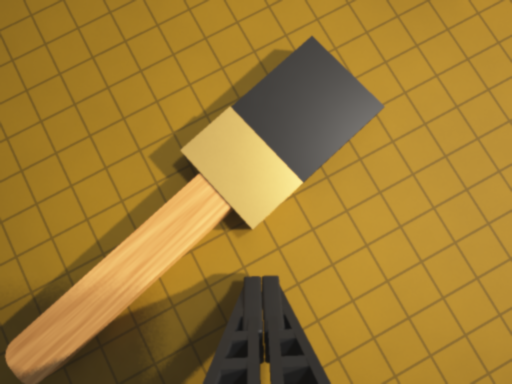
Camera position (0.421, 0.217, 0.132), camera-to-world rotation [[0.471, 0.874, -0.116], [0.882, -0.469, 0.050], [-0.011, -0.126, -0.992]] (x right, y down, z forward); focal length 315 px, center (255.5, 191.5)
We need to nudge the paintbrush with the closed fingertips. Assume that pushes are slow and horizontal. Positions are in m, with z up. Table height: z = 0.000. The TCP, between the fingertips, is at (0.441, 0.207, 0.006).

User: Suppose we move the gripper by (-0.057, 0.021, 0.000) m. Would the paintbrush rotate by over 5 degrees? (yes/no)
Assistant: yes

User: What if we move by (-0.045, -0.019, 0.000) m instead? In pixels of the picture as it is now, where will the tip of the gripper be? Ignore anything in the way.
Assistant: (166, 212)

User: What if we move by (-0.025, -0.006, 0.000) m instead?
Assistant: (219, 239)
